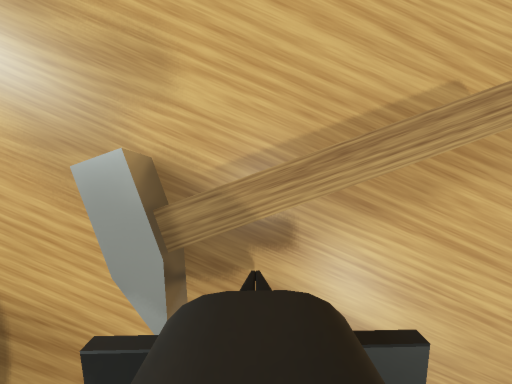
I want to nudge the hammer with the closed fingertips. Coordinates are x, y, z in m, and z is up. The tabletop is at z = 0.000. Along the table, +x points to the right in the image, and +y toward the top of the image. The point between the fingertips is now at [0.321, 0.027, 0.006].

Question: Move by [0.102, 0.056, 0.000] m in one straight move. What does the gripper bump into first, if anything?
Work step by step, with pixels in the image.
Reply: Path of the gripper's tip: [255, 274] to [427, 180]
Height above the table: 0.006 m to 0.006 m
Nothing is in the way.
Answer: Nothing

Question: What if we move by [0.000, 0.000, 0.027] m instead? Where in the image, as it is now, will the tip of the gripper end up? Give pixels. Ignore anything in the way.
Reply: [255, 301]

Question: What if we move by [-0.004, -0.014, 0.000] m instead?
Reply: [249, 297]
